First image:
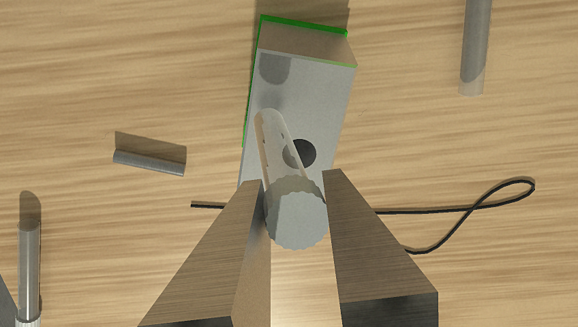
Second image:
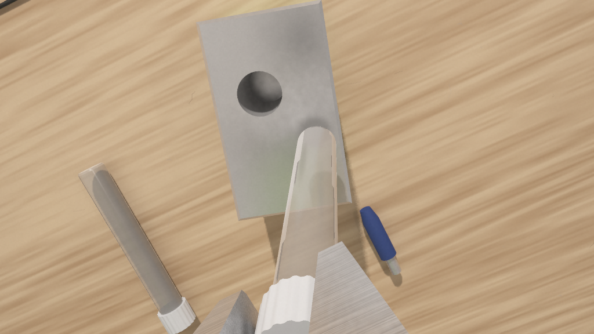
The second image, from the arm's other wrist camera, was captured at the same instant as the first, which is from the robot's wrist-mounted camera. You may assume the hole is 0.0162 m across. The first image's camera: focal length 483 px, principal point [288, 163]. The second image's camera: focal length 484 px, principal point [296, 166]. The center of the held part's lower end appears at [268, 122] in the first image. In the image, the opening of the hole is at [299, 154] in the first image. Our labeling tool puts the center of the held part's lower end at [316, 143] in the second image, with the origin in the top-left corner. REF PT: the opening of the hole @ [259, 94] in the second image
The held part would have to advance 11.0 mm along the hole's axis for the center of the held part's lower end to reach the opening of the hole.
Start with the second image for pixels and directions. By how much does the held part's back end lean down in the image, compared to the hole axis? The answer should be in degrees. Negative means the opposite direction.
10
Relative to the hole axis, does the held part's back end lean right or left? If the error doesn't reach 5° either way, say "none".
none
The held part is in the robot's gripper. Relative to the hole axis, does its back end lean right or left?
left
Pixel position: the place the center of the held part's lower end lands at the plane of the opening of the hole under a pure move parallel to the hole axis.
[315, 137]
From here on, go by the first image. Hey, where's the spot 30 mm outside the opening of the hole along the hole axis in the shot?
[301, 187]
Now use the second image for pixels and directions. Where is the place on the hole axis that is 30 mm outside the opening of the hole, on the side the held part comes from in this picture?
[250, 105]
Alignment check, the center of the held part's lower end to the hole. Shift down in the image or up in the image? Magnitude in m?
0.0155 m up
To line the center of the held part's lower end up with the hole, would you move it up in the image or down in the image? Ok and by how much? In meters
0.0155 m up
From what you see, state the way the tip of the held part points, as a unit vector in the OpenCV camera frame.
[0.07, -0.42, 0.90]
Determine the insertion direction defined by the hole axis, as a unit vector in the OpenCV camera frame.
[0.01, -0.25, 0.97]
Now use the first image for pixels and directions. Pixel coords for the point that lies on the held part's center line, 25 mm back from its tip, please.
[273, 139]
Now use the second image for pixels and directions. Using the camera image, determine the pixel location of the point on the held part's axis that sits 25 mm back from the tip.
[314, 175]
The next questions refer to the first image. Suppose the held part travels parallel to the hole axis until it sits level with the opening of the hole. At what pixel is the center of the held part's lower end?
[269, 112]
